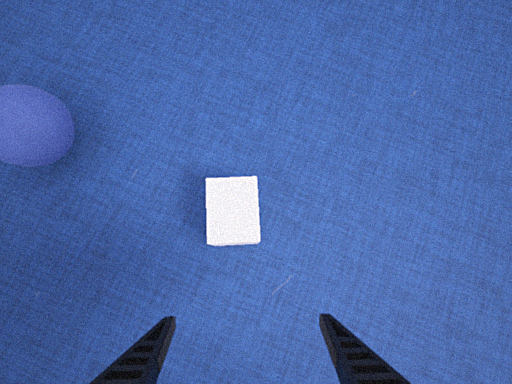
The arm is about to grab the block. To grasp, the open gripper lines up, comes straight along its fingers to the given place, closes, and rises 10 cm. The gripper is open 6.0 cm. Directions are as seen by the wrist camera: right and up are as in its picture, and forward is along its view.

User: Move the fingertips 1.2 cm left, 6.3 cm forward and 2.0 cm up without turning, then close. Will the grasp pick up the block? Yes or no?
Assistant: No

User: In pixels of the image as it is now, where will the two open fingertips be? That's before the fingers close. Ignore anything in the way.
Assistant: (184, 245) and (278, 244)

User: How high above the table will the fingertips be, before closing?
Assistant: 5.6 cm
